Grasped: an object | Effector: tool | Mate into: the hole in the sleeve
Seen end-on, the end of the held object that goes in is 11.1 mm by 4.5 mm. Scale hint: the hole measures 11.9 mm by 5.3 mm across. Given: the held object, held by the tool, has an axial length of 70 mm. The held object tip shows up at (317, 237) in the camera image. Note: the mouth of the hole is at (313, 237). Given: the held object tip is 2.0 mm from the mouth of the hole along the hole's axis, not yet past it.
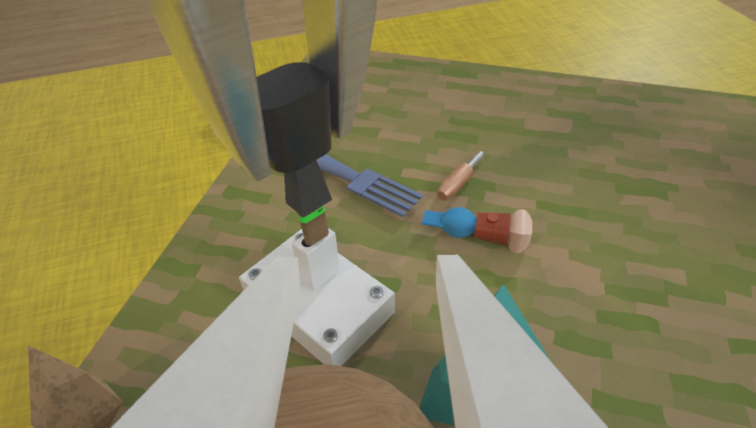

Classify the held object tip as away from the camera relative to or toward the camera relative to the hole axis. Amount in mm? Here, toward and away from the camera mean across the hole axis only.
Toward, 2 mm

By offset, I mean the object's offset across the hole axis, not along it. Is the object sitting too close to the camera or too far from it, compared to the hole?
Too close

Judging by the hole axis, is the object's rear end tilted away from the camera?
Yes

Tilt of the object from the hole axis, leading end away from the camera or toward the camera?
Toward
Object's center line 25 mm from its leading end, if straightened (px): (309, 193)
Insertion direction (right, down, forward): [0.03, 0.69, 0.72]
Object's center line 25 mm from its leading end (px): (306, 191)

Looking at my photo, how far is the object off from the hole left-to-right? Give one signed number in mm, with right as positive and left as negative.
+1 mm

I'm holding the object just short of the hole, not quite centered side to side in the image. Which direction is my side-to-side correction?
Leftward.
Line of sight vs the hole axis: 42°

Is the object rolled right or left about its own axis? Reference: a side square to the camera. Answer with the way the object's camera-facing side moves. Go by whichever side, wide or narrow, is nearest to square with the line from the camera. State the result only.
Right
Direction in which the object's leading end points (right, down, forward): [0.08, 0.72, 0.69]

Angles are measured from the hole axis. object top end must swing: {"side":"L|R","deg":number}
{"side":"R","deg":2}

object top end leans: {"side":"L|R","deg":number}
{"side":"L","deg":2}
